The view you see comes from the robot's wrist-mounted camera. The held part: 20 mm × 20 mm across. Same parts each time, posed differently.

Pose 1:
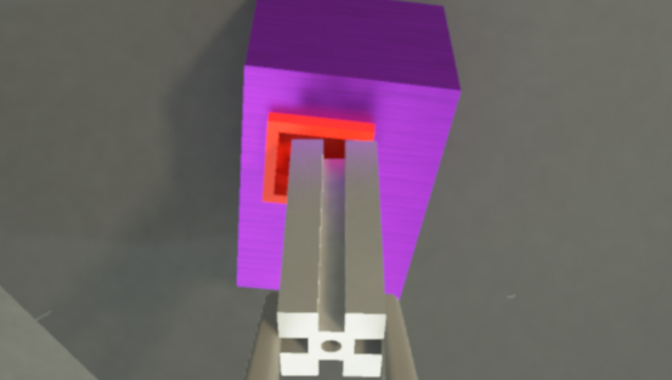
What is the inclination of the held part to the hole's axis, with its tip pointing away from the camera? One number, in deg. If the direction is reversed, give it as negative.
0

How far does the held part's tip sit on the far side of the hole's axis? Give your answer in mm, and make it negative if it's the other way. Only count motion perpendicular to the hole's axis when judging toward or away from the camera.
-4

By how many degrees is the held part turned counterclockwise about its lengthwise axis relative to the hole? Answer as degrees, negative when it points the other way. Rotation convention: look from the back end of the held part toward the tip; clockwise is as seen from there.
6
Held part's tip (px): (333, 173)
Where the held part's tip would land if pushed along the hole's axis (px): (334, 156)

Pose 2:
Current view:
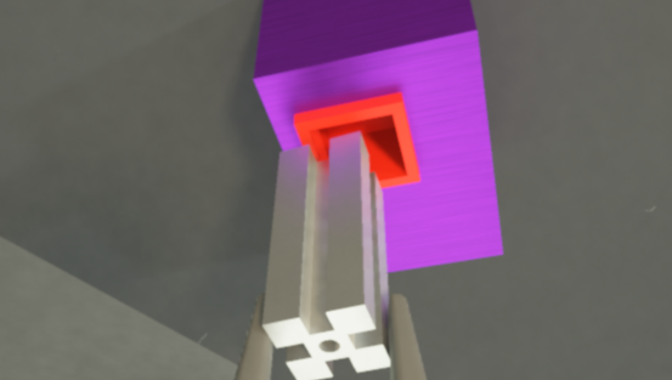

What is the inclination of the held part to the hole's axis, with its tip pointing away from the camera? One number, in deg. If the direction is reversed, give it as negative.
4

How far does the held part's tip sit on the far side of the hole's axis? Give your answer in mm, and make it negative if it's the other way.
1

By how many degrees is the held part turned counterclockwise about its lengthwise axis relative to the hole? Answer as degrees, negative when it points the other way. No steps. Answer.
4
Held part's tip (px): (332, 173)
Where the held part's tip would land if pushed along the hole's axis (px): (332, 158)

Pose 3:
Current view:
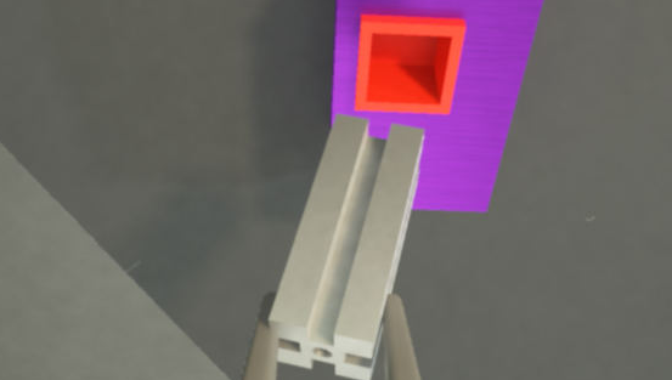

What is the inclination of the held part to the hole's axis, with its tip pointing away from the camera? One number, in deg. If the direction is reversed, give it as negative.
-11

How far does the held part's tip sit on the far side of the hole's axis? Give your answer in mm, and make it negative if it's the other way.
0

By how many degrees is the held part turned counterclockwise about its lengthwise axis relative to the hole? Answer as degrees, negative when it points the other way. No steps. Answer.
2
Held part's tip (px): (378, 150)
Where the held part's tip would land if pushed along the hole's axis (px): (374, 75)

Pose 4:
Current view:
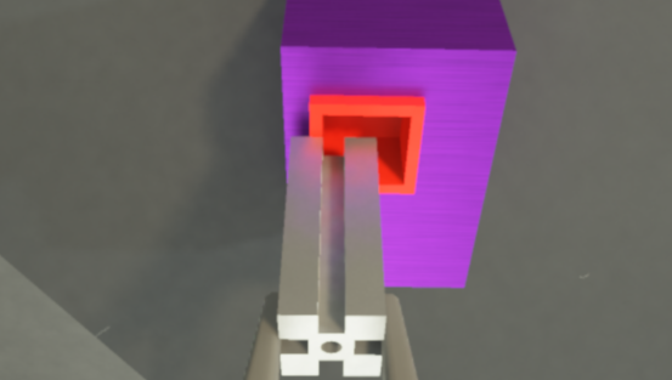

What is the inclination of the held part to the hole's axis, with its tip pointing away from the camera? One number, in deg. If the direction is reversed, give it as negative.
-2

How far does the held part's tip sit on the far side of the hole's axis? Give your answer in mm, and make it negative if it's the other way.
5

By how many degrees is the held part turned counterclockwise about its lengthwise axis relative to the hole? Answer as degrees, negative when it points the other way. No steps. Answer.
0
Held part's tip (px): (333, 169)
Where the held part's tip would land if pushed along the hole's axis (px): (333, 168)

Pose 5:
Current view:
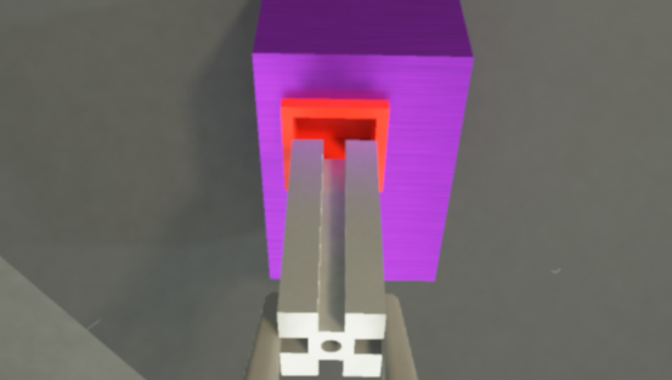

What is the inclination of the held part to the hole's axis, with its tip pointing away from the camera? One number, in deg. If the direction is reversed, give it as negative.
0

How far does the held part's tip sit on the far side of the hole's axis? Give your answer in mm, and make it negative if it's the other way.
0

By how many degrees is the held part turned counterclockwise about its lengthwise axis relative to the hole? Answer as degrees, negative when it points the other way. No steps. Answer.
0
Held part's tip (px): (333, 173)
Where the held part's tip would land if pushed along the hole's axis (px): (334, 151)

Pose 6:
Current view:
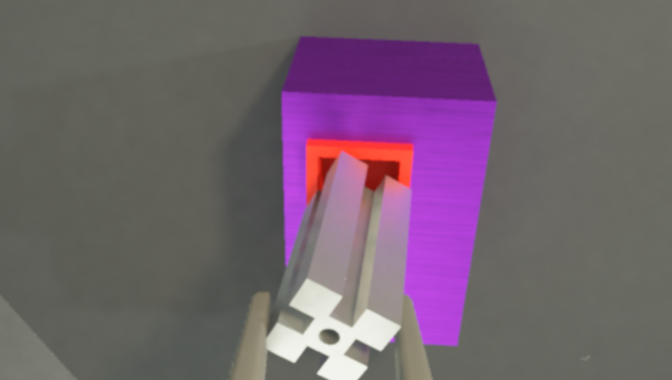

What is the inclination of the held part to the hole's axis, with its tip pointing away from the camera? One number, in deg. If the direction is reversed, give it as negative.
0

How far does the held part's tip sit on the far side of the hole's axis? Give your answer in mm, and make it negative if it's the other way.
0

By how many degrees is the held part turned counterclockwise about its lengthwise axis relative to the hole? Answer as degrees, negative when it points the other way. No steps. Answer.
-27
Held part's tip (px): (357, 200)
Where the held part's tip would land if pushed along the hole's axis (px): (357, 195)

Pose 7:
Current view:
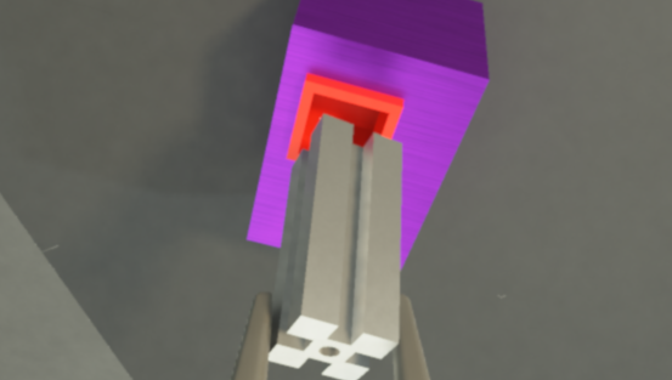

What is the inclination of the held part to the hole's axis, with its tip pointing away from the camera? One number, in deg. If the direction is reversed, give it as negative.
-9

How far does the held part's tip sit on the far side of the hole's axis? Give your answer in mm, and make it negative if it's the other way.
-10

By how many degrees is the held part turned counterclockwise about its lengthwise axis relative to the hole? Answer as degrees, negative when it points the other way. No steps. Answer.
-11
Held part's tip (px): (345, 155)
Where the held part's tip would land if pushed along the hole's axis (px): (353, 104)

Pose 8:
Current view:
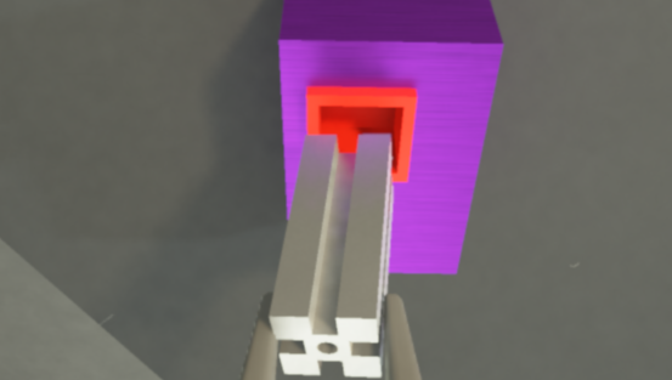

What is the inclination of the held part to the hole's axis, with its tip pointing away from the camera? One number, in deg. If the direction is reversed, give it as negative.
-3

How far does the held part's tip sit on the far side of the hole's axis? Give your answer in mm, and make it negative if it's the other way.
1

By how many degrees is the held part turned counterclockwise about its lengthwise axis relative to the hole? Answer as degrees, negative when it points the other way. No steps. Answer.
6
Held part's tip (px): (350, 166)
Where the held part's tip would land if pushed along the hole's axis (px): (350, 144)
